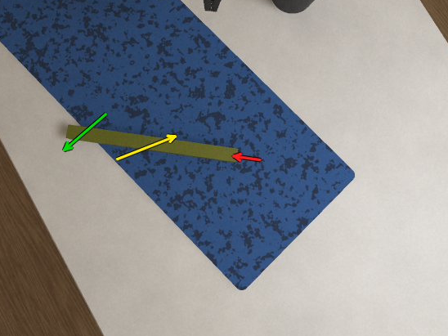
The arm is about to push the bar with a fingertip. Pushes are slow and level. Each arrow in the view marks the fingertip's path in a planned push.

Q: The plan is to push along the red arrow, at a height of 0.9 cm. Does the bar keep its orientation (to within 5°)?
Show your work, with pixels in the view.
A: The push goes from (260, 159) to (234, 156).
In the view, it goes mostly left.
The center of mass is at (152, 143).
The push's line passes through the center of mass.
Pushing left, through the center of mass, slides it with almost no turn.
Answer: Yes.
